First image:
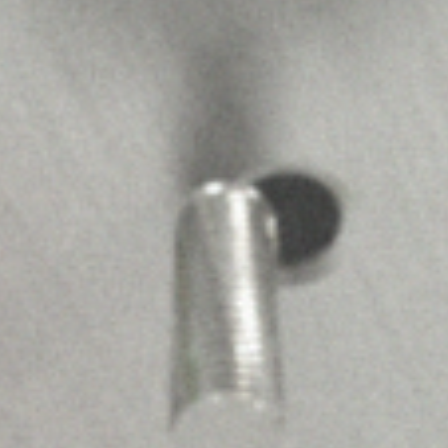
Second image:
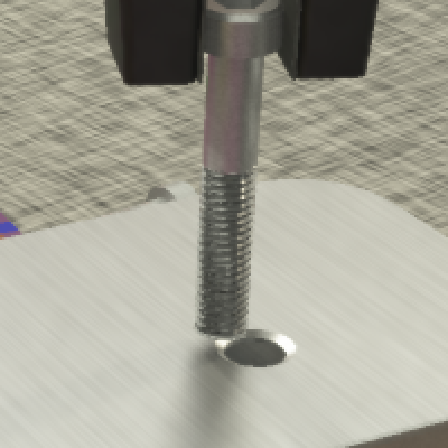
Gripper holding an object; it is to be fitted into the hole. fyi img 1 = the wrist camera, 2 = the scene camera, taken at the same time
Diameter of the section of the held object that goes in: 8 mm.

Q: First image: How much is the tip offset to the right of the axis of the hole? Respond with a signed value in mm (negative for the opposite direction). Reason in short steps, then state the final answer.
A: Tip at (224, 224), hole at (286, 226)
Gap along the axis ≈ 2.2 mm
Pushed straight in, it lands at (223, 209)
Its miss has a component of 61.7 px to the left
Scale that way ≈ 12.64 px/mm
Offset = 61.7 / 12.64 = 4.9 mm
Answer: -4.9

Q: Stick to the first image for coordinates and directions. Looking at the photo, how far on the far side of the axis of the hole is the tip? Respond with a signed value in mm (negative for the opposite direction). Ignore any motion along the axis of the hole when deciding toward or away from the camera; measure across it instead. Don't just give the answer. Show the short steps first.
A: The first image: tip at (224, 224), hole at (286, 226)
The second image: tip at (220, 329), hole at (255, 347)
Let g be the gap along the axis, d the offset away from the first image's camera, and s the offset to the right in the first image
s ≈ -4.9 mm
In the first image it looks -0.5 mm out along the axis: 0.54 g + 0.84 d + 0.03 s = -0.5
In the second image it looks 2.4 mm out along the axis: 0.88 g - 0.46 d + 0.1 s = 2.4
Solving: g = 2.3 mm, d = -1.9 mm
Answer: -1.9
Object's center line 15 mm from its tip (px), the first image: (225, 337)
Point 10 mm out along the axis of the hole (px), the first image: (290, 298)
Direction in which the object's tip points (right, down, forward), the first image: [0.05, -0.67, 0.74]
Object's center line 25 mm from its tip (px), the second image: (229, 174)
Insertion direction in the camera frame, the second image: [0.04, 0.89, 0.45]
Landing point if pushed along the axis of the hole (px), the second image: (219, 342)

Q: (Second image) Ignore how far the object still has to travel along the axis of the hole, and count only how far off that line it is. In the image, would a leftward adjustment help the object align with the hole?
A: No

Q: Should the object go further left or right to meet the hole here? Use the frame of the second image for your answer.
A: right
